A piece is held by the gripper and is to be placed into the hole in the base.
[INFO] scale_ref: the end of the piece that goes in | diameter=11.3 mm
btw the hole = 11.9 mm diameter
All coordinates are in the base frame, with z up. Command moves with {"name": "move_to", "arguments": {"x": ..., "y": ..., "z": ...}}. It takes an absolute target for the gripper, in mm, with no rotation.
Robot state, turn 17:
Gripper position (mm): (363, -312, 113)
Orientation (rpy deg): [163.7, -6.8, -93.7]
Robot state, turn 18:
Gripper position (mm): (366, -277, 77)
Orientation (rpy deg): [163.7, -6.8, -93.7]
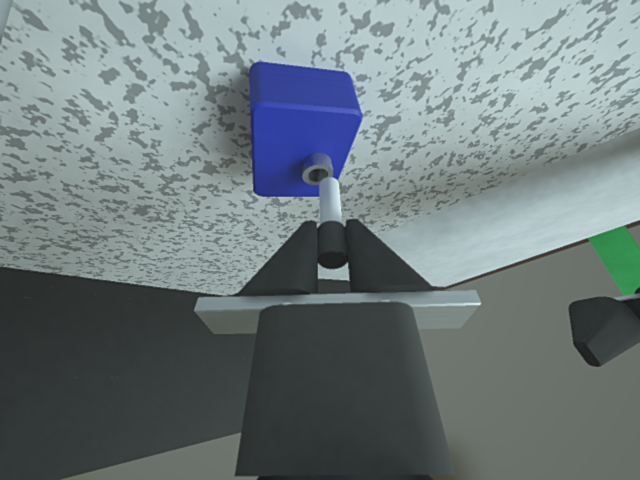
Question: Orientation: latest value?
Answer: [163.7, -6.8, -93.7]

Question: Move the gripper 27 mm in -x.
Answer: {"name": "move_to", "arguments": {"x": 339, "y": -277, "z": 77}}

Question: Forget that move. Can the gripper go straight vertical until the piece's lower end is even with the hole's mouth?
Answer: {"name": "move_to", "arguments": {"x": 366, "y": -277, "z": 73}}
